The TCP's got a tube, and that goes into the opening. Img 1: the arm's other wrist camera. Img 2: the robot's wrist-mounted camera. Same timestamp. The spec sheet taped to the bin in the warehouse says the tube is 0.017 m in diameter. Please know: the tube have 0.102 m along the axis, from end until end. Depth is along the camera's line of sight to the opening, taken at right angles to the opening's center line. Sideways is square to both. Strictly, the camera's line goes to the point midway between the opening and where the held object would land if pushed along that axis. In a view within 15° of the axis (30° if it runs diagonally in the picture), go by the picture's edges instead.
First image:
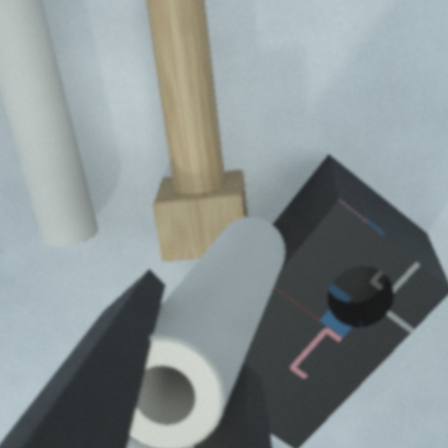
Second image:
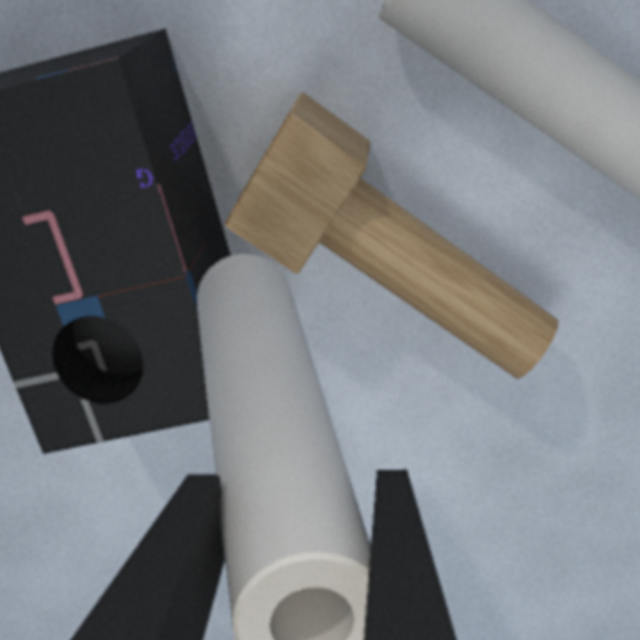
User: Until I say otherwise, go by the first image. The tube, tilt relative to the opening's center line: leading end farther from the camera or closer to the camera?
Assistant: farther
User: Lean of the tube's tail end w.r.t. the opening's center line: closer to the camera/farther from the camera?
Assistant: closer
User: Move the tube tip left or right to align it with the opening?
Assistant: right
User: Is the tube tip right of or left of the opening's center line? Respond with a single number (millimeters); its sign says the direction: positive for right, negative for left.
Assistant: -27
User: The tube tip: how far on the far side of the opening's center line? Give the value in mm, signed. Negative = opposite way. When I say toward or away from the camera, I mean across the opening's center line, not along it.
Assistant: -18
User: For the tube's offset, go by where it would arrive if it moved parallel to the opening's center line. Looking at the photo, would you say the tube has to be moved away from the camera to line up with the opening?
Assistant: Yes
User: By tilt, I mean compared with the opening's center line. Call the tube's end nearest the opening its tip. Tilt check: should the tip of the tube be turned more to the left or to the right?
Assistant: left
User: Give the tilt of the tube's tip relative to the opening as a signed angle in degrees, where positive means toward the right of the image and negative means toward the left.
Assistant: +5°
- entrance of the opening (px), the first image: (360, 297)
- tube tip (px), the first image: (250, 251)
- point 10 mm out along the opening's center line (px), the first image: (364, 313)
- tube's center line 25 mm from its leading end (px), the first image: (237, 274)
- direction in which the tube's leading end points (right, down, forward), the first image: [0.15, -0.40, 0.91]
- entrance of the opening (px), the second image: (97, 360)
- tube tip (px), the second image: (244, 302)
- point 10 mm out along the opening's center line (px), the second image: (84, 380)
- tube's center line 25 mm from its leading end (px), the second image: (255, 354)
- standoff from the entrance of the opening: 5 mm
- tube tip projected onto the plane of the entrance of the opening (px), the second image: (248, 293)
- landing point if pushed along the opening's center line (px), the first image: (251, 244)
